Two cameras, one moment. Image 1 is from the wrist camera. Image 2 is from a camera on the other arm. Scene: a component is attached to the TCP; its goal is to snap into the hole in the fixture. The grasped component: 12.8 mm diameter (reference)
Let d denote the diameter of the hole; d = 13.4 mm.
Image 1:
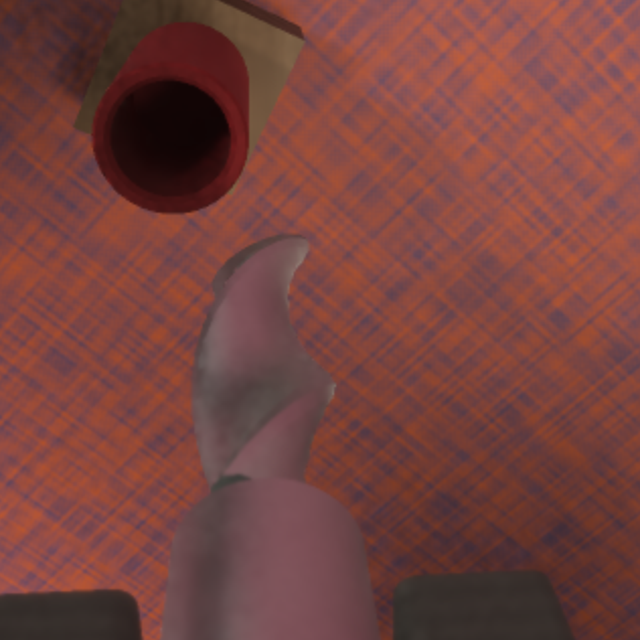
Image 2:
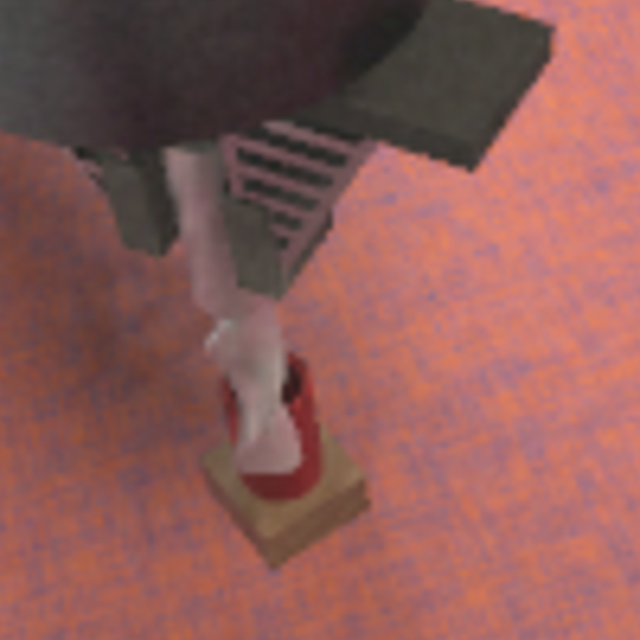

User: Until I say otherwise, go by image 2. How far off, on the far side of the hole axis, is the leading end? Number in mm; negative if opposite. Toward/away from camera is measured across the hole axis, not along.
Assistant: -18
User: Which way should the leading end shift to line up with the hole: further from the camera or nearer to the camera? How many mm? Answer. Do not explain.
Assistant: 18 mm further
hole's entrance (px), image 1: [170, 141]
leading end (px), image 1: [260, 266]
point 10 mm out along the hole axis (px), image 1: [162, 169]
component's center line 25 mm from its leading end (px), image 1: [262, 375]
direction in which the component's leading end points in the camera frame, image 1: [-0.02, -0.37, 0.93]
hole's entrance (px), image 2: [265, 382]
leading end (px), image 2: [267, 461]
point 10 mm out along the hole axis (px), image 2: [259, 350]
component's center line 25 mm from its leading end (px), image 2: [251, 378]
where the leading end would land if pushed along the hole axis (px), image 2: [267, 461]
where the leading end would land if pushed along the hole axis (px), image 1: [259, 265]
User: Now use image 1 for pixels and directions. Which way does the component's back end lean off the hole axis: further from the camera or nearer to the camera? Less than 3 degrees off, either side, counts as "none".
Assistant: none
